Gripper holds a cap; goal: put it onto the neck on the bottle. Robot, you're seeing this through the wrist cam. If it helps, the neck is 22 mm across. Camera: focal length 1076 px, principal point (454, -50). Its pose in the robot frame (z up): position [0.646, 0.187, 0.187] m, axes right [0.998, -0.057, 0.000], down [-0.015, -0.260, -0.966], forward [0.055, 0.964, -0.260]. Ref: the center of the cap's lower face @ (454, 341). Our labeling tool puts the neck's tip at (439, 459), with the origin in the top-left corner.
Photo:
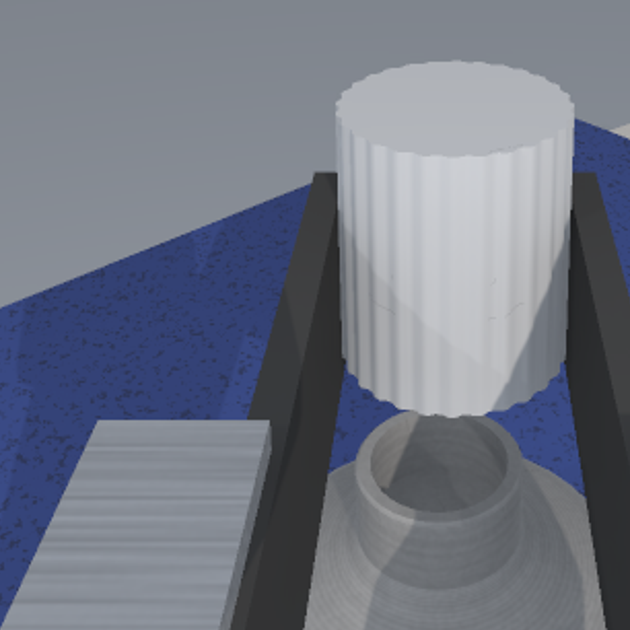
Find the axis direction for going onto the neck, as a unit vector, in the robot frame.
[0.00, 0.00, -1.00]

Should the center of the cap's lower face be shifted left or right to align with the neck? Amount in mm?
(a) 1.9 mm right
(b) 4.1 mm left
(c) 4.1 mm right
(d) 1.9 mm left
d

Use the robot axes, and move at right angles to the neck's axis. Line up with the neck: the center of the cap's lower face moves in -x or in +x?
-x

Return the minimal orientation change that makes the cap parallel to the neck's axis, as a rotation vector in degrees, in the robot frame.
[0, 0, 0]

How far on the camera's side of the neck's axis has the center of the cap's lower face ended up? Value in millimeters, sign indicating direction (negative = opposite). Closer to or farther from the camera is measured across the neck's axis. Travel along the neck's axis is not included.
2.4

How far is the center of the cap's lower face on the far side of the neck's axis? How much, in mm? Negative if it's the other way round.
-2.4

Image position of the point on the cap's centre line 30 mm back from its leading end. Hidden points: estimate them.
(454, 117)

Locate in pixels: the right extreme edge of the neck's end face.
(519, 459)

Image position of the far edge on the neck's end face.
(439, 406)

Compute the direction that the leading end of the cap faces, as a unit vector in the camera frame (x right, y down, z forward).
[0.00, 0.96, 0.26]

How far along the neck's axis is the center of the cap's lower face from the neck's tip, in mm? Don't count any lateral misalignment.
19.4 mm

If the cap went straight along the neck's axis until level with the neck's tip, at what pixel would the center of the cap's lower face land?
(454, 473)
